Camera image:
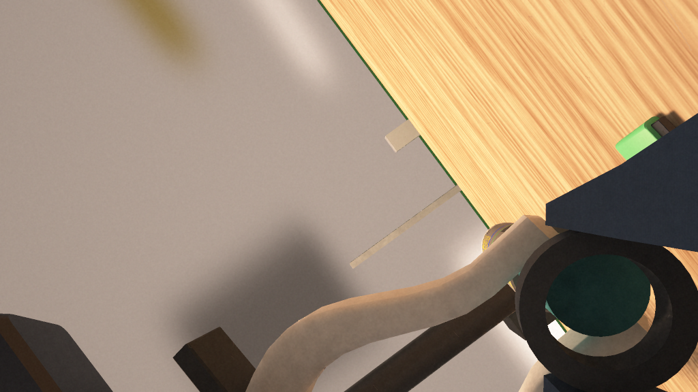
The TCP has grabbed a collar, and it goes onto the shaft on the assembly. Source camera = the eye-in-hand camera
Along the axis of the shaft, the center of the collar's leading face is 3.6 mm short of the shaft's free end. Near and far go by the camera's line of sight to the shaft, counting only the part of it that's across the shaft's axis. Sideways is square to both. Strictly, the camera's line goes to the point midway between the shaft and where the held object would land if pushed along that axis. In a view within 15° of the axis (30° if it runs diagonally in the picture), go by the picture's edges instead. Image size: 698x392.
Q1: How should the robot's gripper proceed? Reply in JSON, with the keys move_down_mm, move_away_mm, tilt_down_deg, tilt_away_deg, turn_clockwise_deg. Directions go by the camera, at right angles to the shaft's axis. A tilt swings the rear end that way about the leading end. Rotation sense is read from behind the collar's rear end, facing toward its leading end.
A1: {"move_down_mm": -2.5, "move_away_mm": -0.1, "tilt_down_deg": -4, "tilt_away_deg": -1, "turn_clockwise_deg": 0}
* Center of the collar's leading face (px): x=595, y=303
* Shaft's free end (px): x=596, y=286
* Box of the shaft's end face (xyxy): [544, 237, 650, 336]
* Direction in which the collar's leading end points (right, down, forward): [0.22, -0.01, 0.97]
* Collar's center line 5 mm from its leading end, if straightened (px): x=605, y=308
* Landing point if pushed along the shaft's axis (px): x=589, y=299
